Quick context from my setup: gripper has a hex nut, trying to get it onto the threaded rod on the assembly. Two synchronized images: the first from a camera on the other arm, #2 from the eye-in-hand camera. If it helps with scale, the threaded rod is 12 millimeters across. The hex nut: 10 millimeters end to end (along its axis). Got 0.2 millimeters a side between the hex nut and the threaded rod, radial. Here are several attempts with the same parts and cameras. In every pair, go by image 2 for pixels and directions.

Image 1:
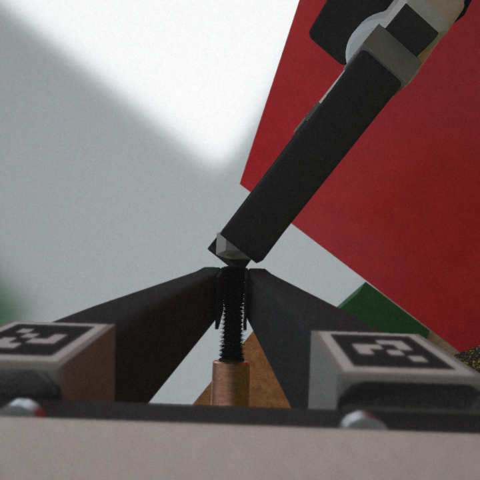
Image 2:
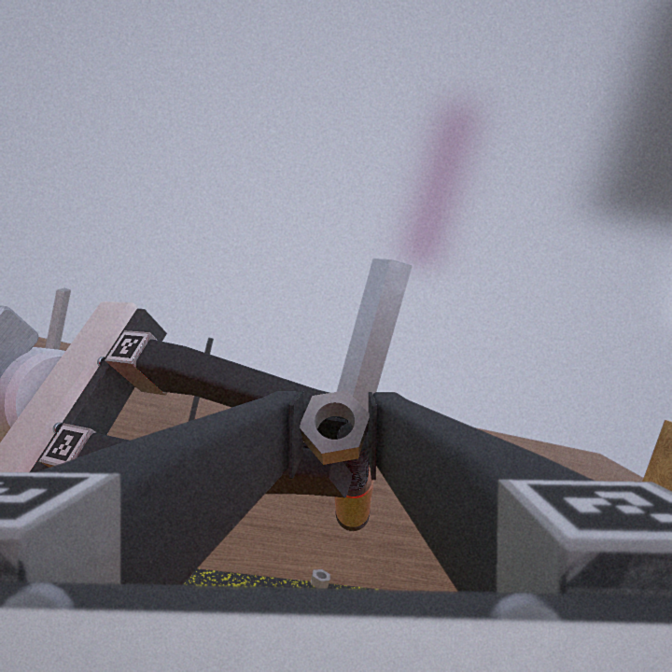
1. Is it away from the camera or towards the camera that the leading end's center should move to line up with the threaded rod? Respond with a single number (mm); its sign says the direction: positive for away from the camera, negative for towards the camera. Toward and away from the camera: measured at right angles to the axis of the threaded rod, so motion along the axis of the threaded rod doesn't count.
0.4
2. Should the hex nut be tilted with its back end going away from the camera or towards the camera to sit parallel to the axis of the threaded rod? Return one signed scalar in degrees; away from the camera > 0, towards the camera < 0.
0
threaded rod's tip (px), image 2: (354, 437)
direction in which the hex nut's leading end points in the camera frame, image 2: [0.02, 0.55, 0.84]

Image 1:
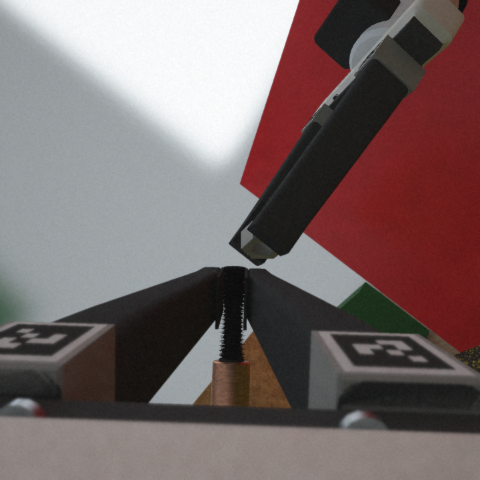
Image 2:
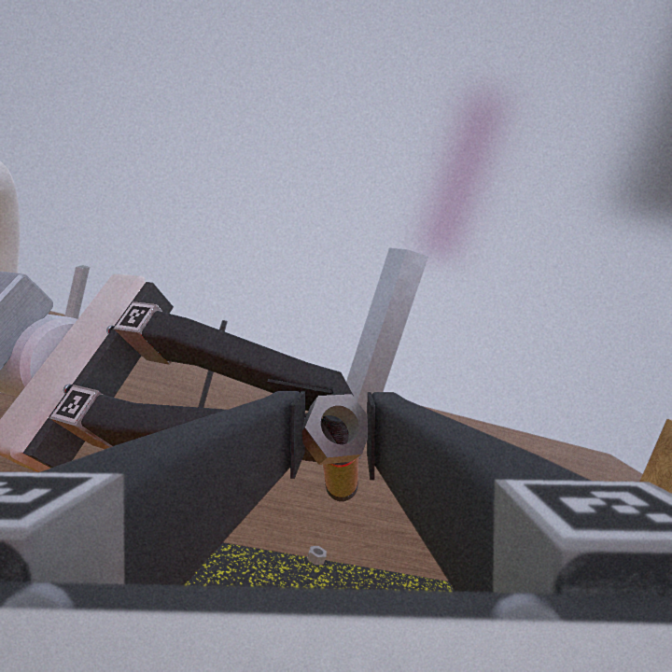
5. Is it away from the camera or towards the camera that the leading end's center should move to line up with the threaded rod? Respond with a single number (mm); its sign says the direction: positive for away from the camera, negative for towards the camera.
13.6
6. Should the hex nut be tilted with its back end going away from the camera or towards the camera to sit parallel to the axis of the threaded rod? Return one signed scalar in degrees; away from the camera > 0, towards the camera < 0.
6
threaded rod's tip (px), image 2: (337, 407)
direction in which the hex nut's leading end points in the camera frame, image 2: [-0.29, 0.43, 0.85]

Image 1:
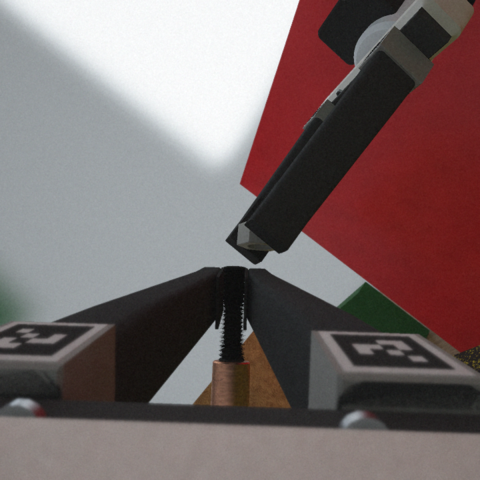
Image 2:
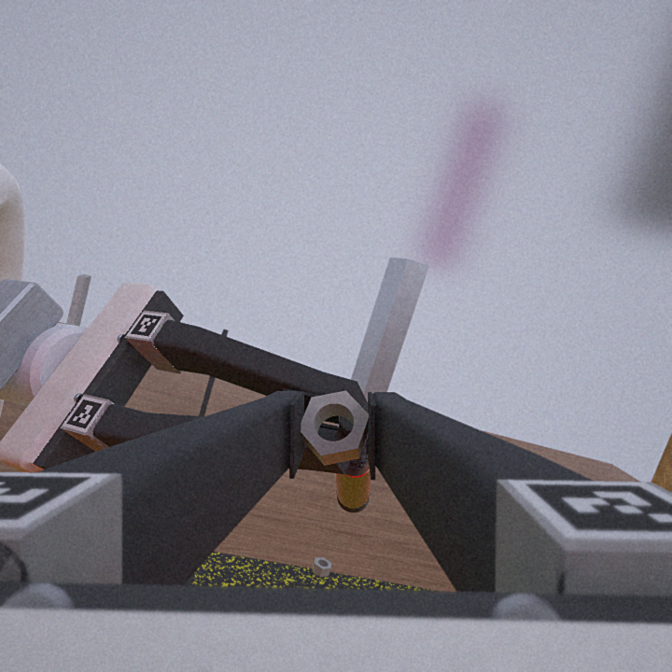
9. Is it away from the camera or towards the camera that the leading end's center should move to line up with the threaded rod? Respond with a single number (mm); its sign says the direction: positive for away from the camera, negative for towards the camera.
10.1
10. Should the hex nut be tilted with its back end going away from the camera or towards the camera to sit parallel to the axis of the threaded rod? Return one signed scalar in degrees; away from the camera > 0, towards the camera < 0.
2
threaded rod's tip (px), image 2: (355, 417)
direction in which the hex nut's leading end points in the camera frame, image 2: [0.08, 0.51, 0.85]

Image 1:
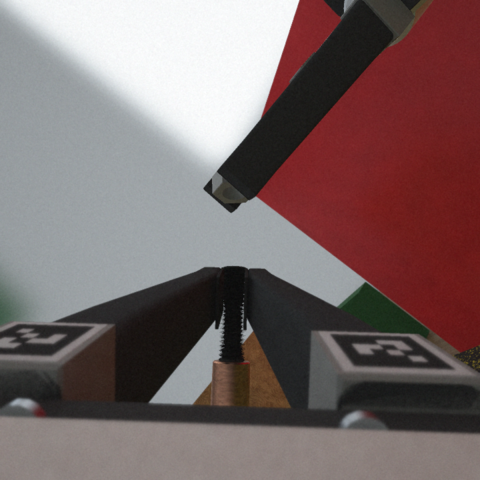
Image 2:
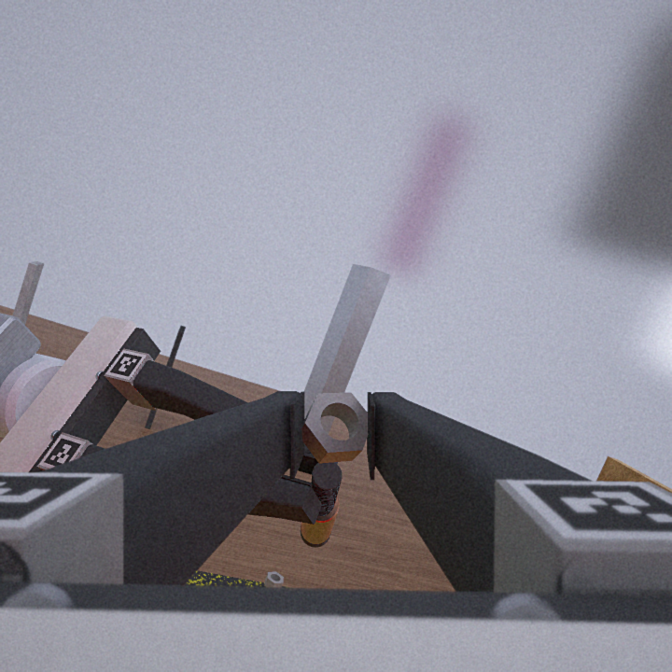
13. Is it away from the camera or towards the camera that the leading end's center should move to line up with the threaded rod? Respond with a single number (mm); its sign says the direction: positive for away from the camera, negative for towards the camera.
-1.5
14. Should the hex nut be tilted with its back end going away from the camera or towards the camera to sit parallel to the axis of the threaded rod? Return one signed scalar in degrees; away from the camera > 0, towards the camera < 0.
-2
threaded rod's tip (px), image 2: (327, 474)
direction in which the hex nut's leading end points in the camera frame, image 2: [-0.28, 0.52, 0.80]

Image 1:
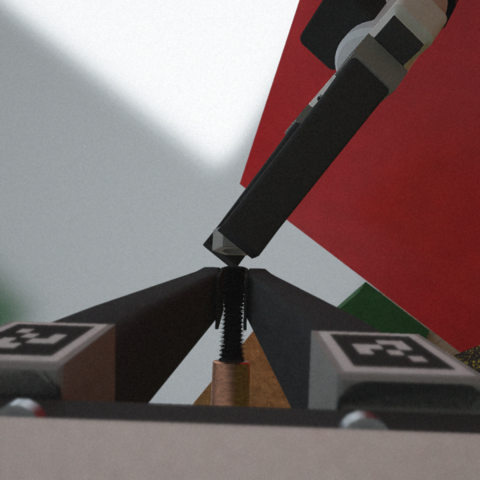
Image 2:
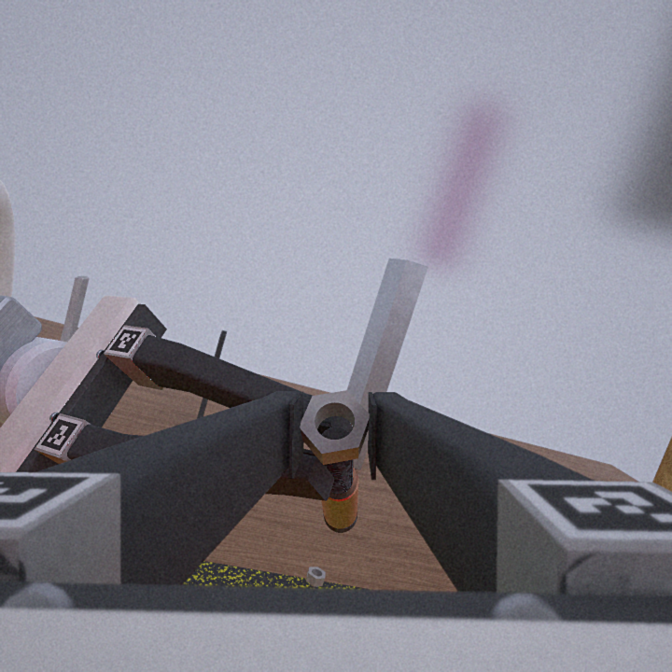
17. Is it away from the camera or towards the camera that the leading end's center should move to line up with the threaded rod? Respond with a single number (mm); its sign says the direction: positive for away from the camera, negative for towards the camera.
0.0
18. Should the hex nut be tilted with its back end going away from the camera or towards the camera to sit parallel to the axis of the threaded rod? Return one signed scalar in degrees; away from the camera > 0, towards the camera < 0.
0
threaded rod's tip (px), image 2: (336, 442)
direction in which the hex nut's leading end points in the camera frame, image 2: [0.02, 0.55, 0.84]

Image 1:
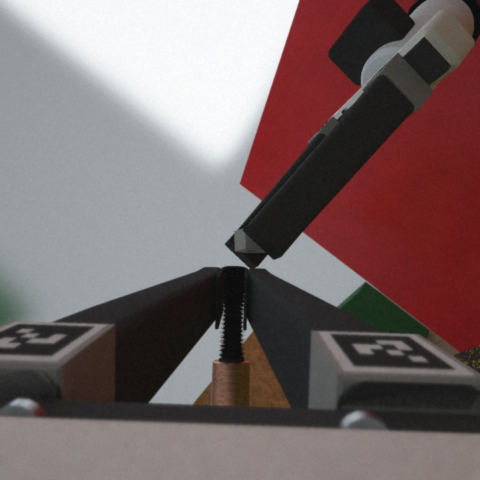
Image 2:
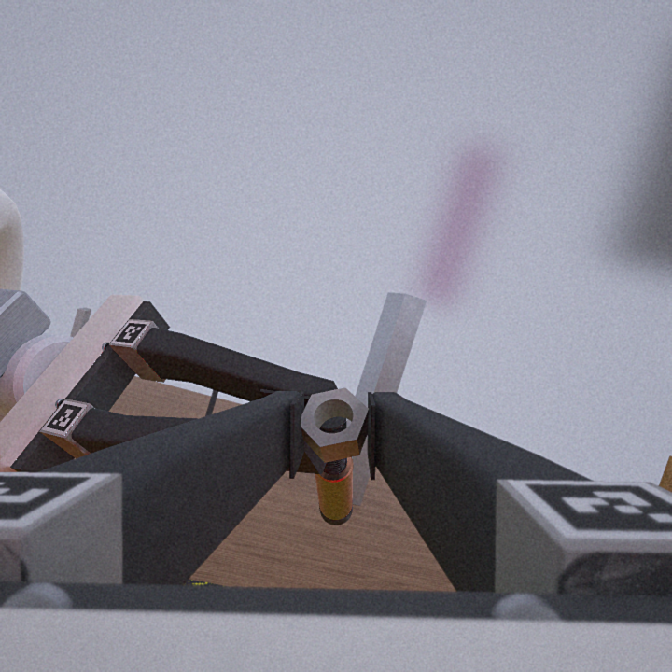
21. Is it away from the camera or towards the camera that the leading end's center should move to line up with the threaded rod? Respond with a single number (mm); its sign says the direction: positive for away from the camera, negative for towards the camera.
12.2
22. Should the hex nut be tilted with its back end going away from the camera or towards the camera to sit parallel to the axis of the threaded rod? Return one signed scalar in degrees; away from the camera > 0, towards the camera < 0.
-4
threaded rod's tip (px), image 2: (330, 414)
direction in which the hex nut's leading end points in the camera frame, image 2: [0.12, 0.66, 0.74]
